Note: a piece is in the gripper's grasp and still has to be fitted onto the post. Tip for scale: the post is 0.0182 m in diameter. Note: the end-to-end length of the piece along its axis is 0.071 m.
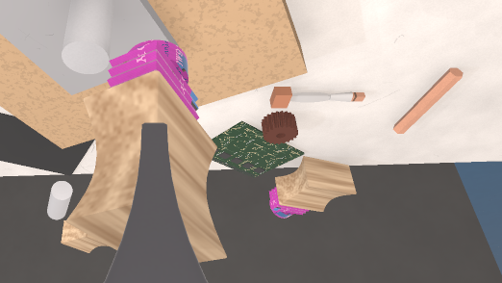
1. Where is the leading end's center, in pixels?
(156, 63)
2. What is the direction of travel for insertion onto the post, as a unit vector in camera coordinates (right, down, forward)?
[0.02, -0.85, 0.52]
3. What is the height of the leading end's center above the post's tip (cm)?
0.1 cm
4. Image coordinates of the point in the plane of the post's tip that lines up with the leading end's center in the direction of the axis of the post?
(156, 61)
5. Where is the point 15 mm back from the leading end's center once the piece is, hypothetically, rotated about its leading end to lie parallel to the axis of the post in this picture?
(155, 94)
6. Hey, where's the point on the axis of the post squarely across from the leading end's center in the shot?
(85, 60)
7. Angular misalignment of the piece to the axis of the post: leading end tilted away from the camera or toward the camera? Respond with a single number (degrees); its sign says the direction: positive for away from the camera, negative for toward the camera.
+2
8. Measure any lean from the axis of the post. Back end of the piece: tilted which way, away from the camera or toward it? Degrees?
Toward the camera, 2°
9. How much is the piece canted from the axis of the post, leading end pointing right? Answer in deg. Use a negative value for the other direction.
0
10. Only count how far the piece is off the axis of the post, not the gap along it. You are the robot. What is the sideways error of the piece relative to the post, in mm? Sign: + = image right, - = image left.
+27 mm
